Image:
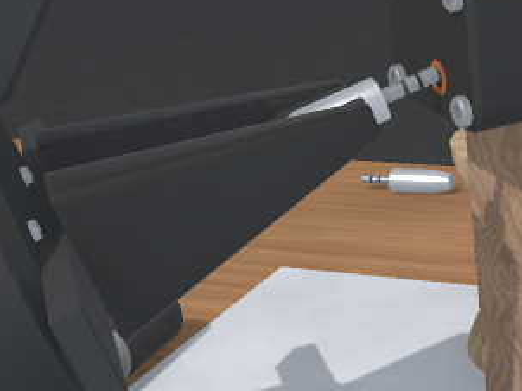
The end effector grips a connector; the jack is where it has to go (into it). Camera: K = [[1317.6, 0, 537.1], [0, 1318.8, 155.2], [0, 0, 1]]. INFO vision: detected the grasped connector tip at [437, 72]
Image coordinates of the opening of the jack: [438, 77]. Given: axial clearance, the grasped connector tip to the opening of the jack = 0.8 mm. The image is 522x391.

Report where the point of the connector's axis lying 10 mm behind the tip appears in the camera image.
[396, 90]
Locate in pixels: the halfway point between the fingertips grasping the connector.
[361, 105]
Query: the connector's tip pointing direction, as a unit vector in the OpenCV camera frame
[0.87, -0.42, 0.25]
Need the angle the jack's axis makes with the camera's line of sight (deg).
66.7
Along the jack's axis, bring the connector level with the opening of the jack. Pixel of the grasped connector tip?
[440, 71]
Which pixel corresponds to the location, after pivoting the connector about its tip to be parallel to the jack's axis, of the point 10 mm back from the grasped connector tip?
[396, 80]
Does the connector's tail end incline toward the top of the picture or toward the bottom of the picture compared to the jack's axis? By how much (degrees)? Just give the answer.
12.6° down
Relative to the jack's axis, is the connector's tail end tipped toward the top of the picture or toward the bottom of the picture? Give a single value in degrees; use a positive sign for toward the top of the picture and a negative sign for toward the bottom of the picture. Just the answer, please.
-12.6
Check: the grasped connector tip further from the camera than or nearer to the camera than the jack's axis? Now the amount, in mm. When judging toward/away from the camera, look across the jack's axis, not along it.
1.9 mm nearer
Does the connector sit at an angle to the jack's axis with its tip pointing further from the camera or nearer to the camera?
Nearer
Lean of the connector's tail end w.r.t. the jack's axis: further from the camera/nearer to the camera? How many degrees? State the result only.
11.1° further
